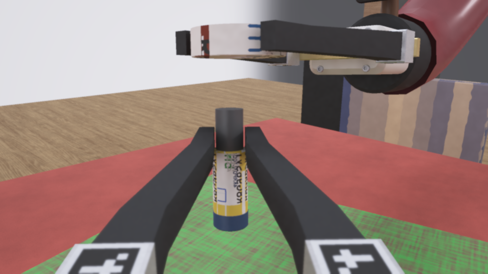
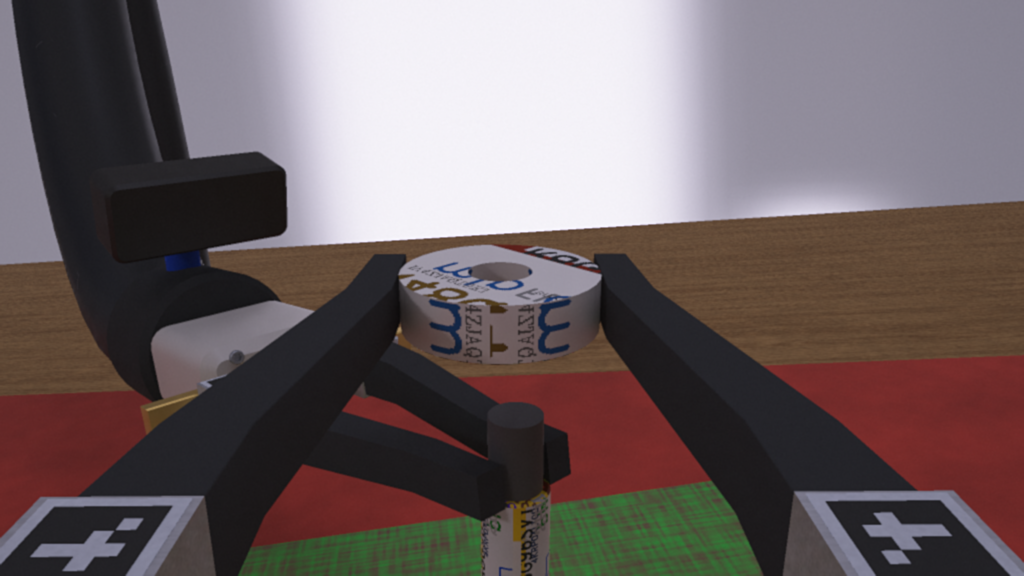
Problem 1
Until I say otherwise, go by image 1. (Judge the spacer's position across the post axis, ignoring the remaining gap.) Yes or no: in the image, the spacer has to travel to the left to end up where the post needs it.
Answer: Yes
